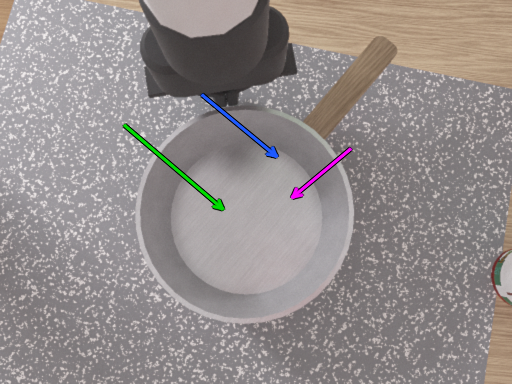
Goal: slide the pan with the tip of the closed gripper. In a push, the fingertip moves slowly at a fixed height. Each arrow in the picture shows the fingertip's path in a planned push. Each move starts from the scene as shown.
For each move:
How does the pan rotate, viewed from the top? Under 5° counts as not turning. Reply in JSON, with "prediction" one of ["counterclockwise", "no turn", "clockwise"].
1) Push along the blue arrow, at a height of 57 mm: {"prediction": "clockwise"}
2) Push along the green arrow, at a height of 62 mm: {"prediction": "counterclockwise"}
